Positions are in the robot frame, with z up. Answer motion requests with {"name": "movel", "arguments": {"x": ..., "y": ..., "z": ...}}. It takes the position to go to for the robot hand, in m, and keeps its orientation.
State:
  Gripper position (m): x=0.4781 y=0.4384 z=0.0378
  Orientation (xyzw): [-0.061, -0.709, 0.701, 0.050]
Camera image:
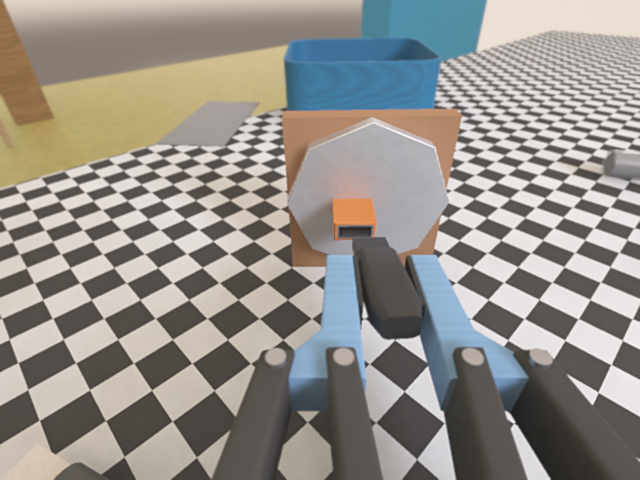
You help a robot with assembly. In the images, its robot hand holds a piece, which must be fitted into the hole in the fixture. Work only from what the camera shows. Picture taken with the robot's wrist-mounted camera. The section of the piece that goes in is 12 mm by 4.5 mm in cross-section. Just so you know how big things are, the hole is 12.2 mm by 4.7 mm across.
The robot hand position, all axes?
x=0.4781 y=0.4384 z=0.0378
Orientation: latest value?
[-0.061, -0.709, 0.701, 0.050]
